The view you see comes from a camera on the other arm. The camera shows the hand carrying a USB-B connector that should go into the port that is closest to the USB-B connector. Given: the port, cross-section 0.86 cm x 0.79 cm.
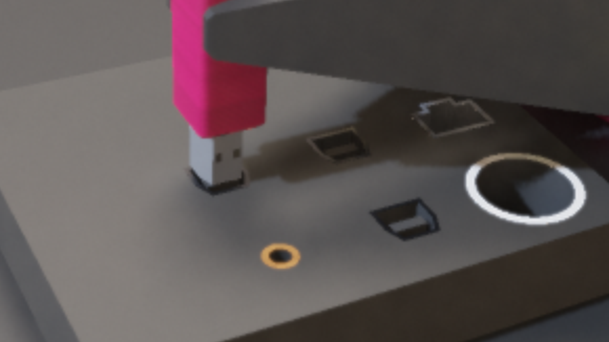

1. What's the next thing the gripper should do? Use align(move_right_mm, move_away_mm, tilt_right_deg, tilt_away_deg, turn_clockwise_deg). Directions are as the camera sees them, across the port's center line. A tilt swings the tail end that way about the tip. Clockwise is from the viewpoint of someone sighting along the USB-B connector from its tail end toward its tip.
align(0.3, 0.0, 0, 0, 0)
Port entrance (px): [220, 176]
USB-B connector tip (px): [218, 171]
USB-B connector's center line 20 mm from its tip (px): [219, 74]
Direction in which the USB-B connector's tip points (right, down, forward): [-0.05, 0.79, 0.60]
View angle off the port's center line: 54°
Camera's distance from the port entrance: 22.5 cm
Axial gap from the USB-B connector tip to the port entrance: 1.1 mm
